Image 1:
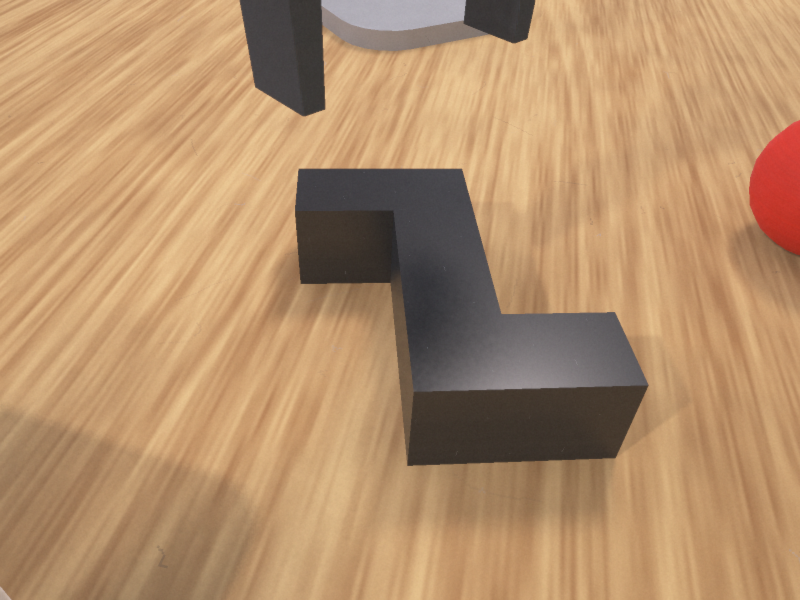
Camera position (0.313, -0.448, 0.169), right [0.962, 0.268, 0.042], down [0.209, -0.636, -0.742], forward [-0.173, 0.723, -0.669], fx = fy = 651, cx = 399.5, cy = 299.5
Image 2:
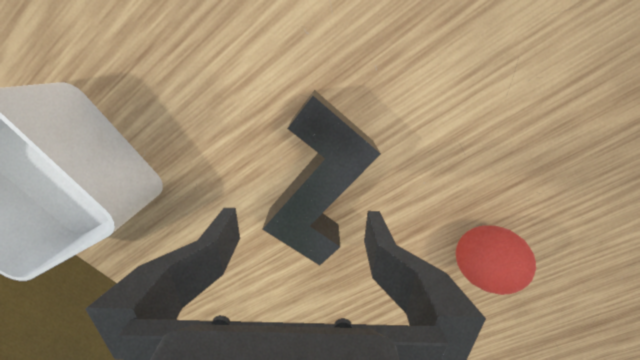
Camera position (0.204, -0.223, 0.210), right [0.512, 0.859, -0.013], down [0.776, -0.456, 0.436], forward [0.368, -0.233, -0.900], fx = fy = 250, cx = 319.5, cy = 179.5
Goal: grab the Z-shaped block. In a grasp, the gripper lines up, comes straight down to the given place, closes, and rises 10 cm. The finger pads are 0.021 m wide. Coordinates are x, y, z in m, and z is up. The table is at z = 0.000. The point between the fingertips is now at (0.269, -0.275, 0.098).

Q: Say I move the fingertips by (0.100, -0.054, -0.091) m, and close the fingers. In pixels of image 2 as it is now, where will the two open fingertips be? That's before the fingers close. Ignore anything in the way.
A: (283, 260) and (348, 262)

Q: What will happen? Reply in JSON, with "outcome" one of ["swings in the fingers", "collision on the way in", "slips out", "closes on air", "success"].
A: {"outcome": "closes on air"}

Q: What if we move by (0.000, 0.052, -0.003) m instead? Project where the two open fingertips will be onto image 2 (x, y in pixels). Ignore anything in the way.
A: (319, 178) and (456, 181)

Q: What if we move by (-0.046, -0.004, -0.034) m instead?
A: (201, 139) and (317, 141)

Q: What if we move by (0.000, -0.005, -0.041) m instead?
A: (250, 192) and (349, 194)

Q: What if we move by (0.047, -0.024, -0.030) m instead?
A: (265, 257) and (358, 259)
